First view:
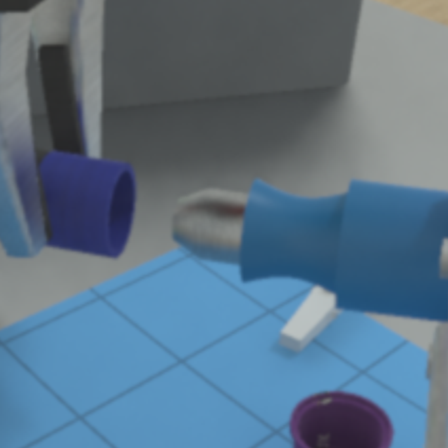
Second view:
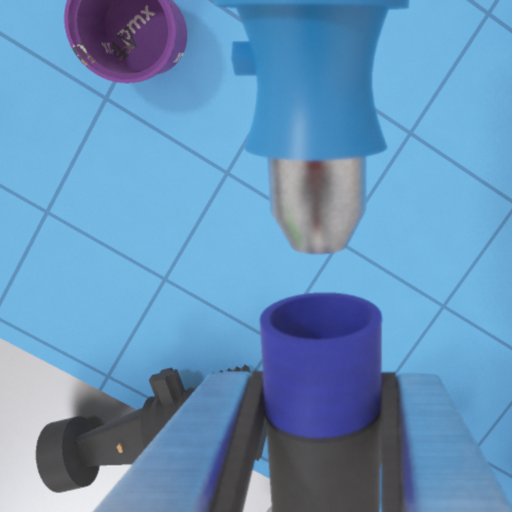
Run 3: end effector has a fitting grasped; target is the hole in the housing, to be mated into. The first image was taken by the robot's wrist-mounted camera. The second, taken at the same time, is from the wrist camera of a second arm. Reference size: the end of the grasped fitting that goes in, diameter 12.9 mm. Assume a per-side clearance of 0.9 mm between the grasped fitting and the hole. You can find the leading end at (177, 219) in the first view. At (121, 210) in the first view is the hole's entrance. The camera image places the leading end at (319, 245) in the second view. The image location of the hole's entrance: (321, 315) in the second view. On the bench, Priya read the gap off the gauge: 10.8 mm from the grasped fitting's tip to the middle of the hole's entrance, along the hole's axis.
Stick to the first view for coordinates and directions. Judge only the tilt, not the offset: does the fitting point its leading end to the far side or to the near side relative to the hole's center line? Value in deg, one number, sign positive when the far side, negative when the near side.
0
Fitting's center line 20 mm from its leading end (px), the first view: (286, 236)
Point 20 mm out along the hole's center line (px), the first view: (227, 227)
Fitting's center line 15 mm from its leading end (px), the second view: (316, 135)
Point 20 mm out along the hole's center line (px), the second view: (317, 178)
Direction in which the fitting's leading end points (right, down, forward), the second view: [-0.01, 0.94, 0.35]
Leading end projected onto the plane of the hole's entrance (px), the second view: (321, 315)
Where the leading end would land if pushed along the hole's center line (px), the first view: (121, 210)
